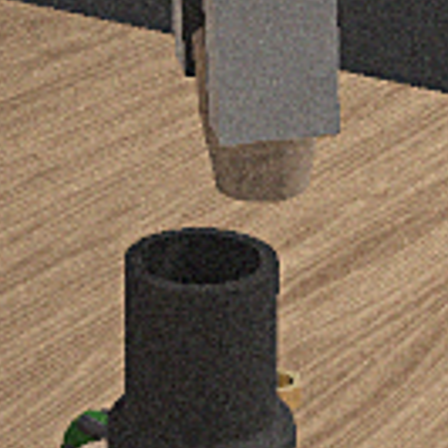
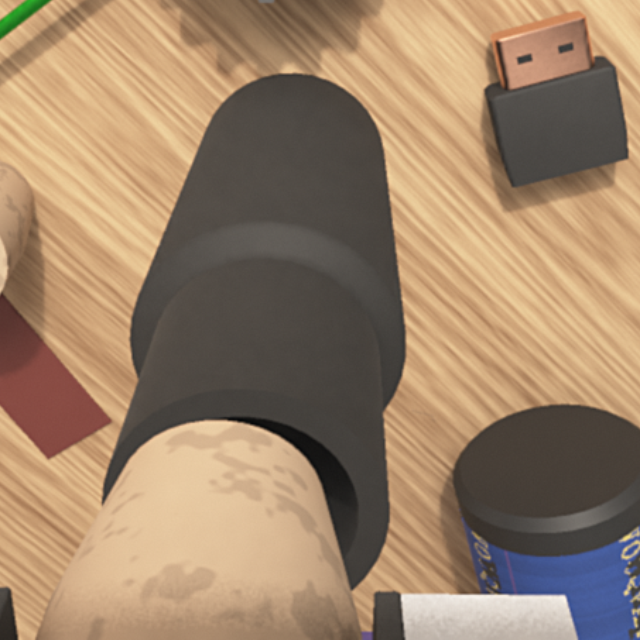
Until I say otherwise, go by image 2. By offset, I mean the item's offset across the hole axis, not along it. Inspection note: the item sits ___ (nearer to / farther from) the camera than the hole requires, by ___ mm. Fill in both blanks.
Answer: Nearer to, 12 mm
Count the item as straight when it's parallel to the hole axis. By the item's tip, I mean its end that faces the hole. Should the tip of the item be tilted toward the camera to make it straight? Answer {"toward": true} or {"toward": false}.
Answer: {"toward": false}
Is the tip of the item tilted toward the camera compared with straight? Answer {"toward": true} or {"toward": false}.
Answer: {"toward": true}
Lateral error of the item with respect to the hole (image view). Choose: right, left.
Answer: Left
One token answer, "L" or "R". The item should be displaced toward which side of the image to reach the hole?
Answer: R
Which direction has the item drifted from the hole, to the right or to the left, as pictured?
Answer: It has drifted to the left.
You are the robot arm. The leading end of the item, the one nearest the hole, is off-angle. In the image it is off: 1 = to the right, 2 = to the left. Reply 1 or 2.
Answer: 2
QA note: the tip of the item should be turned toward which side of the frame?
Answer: Right
